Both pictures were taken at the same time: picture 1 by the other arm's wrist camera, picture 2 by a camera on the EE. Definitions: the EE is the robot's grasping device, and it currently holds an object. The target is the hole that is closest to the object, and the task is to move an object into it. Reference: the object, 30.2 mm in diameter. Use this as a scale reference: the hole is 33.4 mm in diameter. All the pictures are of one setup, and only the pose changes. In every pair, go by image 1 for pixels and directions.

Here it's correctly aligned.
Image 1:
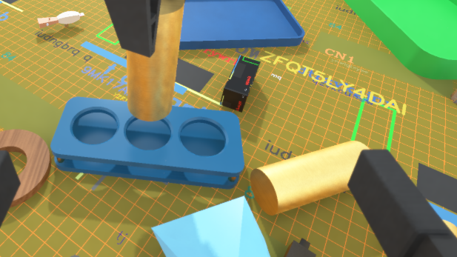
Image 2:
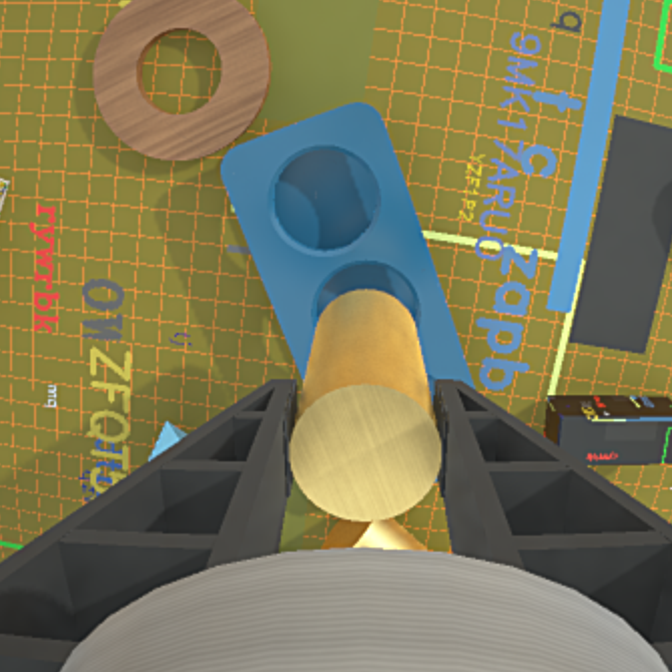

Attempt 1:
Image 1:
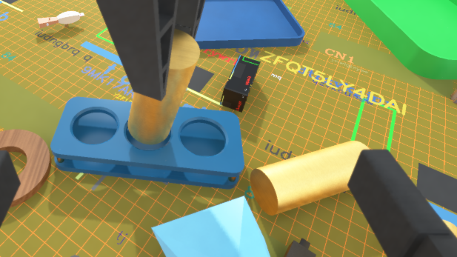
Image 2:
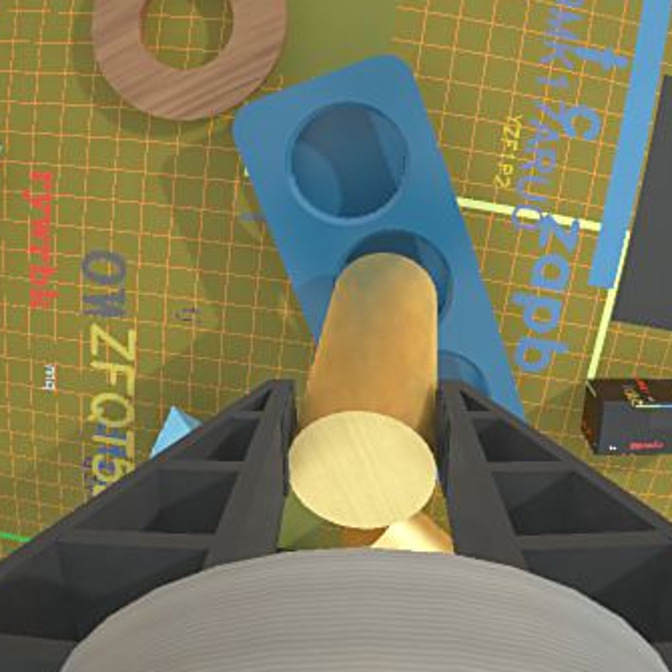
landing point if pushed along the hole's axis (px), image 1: (148, 133)
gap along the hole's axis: 9.0 mm

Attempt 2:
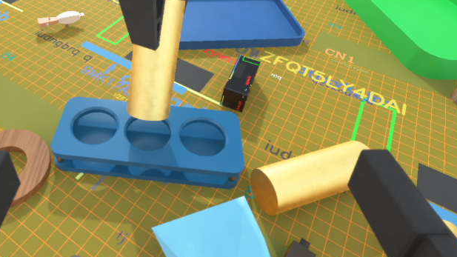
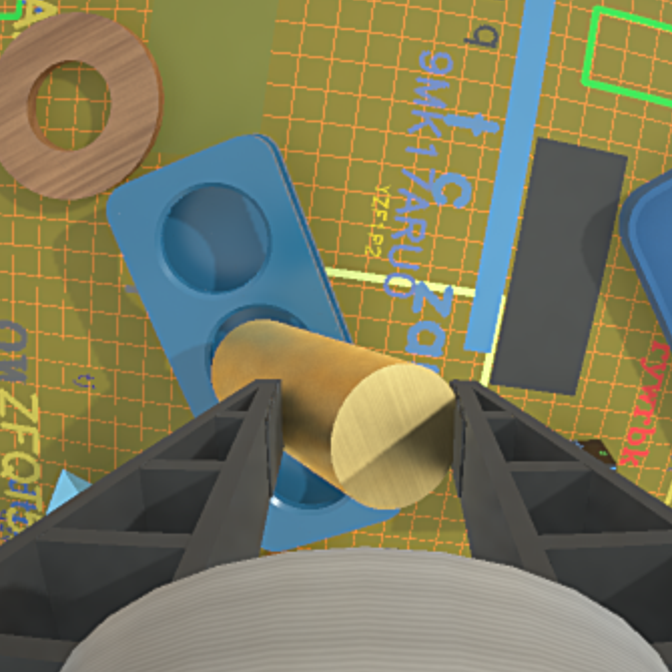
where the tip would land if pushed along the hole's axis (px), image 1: (147, 127)
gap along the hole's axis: 16.2 mm

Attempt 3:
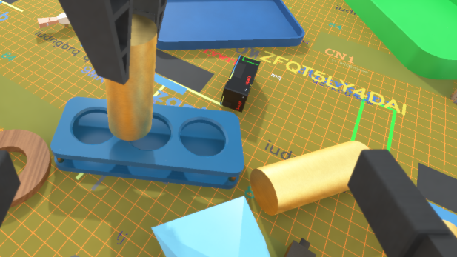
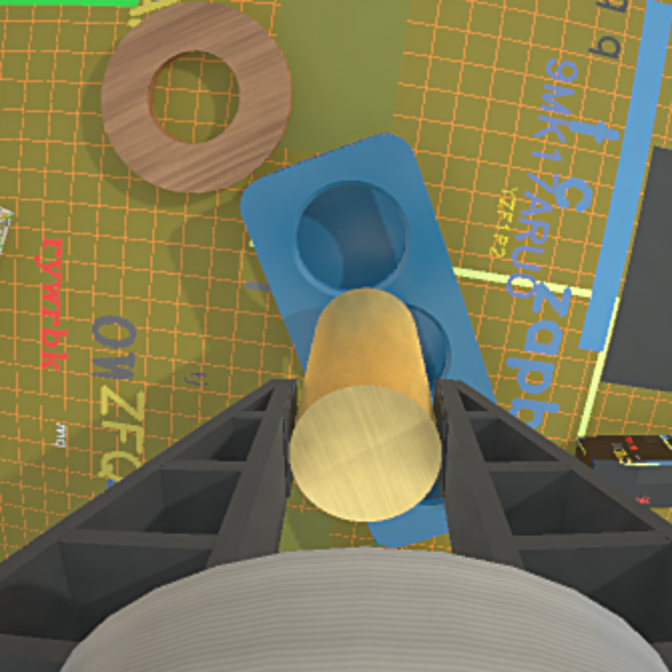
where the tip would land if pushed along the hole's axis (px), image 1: (130, 133)
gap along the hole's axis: 11.9 mm

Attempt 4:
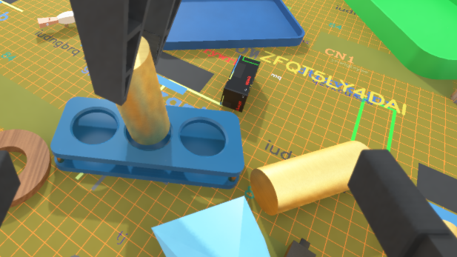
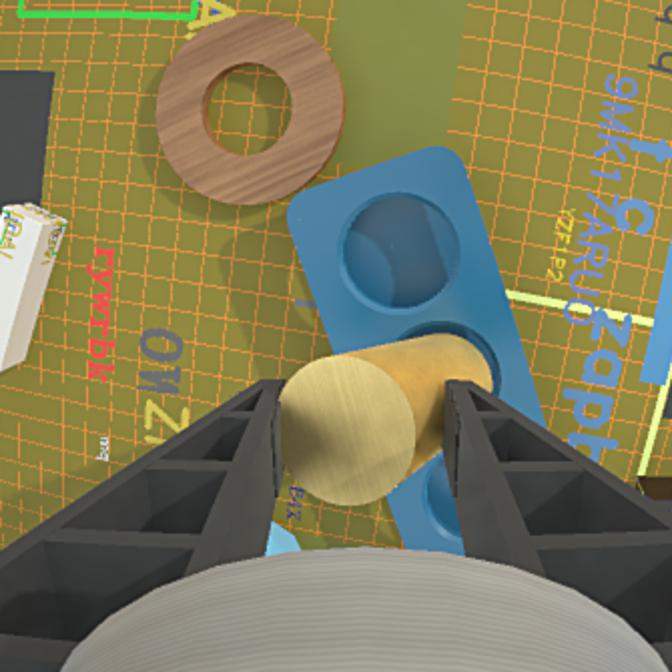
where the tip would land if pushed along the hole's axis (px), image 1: (149, 129)
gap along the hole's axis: 4.1 mm

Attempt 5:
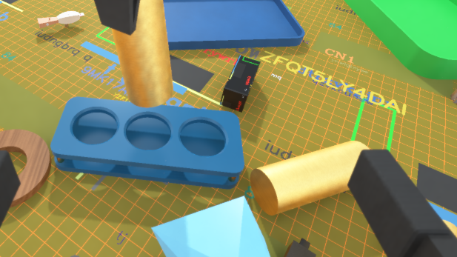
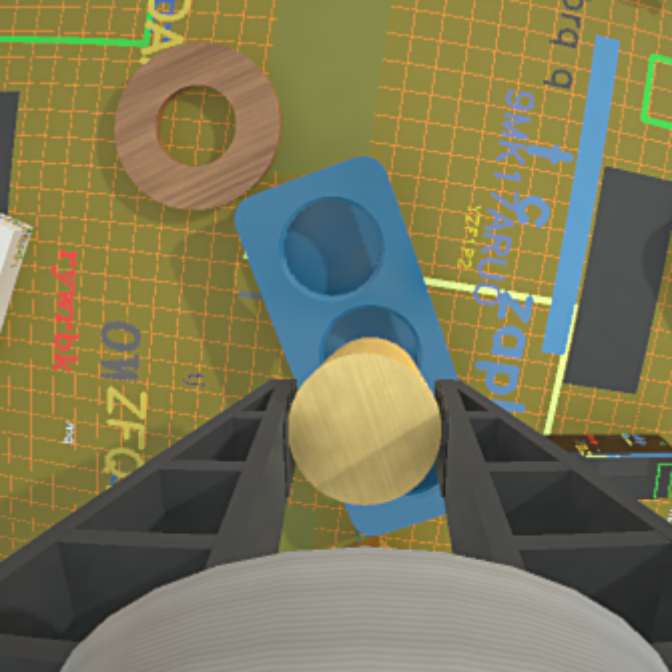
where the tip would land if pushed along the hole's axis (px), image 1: (148, 130)
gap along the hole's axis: 40.5 mm
